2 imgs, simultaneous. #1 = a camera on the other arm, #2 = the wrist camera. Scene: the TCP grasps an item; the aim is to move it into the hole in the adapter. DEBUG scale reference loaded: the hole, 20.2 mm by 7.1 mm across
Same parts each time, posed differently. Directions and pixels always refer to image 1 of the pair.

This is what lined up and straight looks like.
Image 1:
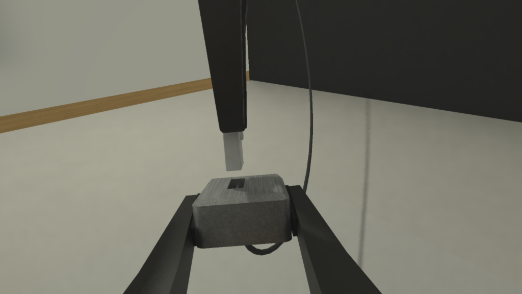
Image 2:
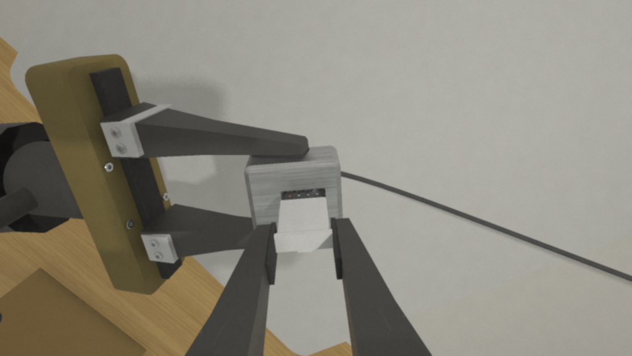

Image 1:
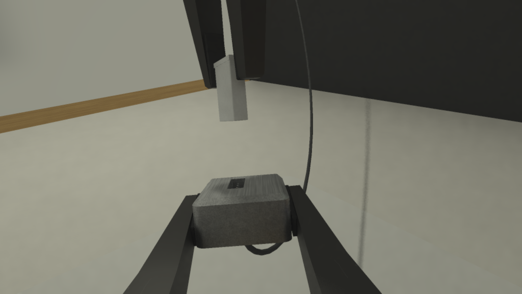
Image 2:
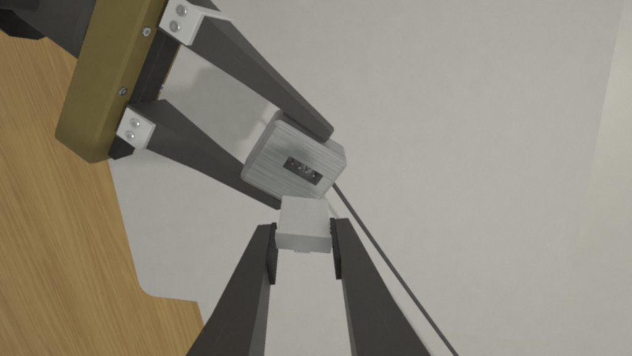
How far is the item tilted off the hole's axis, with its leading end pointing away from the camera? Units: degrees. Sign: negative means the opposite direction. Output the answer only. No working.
0
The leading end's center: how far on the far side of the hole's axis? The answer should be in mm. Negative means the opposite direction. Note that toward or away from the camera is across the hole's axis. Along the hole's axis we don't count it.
1.6
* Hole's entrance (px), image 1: (236, 183)
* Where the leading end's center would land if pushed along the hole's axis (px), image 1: (238, 182)
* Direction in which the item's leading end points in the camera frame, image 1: [0.08, 0.99, 0.10]

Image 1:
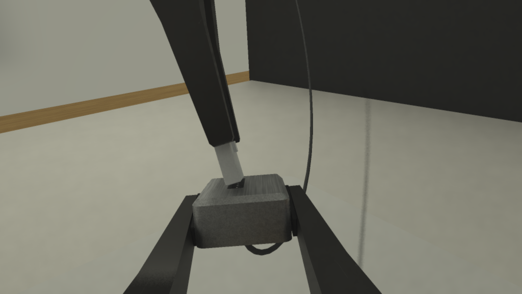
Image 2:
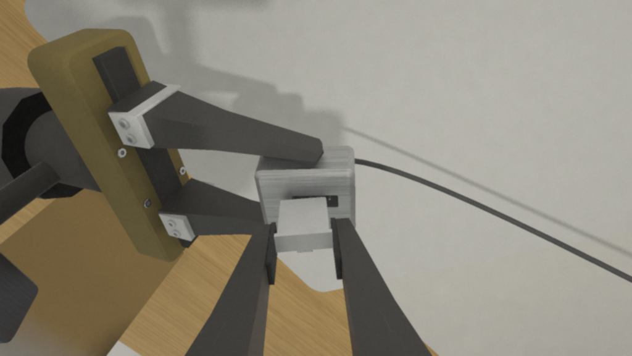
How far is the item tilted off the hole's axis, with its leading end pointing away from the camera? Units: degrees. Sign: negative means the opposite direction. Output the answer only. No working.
-7
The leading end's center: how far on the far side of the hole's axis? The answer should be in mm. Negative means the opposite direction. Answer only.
-5.0
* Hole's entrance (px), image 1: (236, 183)
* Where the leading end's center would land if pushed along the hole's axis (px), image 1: (235, 185)
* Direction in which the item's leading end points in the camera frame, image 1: [0.29, 0.96, 0.00]

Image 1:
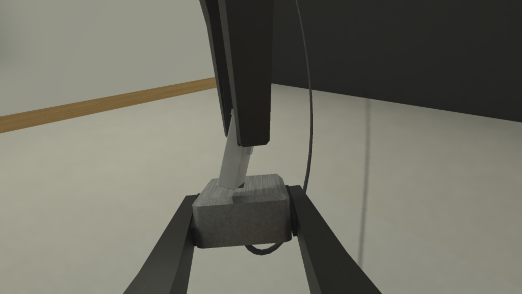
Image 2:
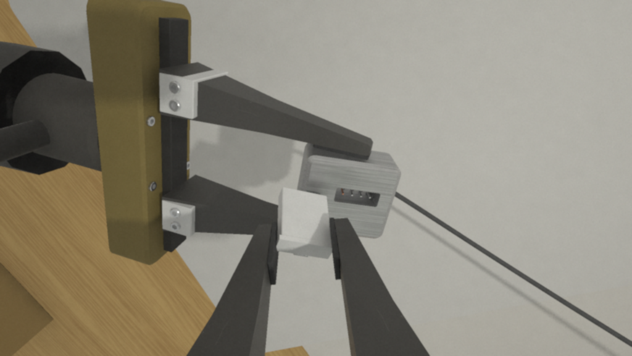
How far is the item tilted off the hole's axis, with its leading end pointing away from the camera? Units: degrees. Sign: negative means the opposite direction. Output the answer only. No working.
-1
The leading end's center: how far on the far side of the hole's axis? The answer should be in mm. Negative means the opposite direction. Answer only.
-24.8
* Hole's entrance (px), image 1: (236, 183)
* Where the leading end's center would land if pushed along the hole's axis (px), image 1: (232, 197)
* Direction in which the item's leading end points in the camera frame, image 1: [-0.21, 0.98, 0.05]
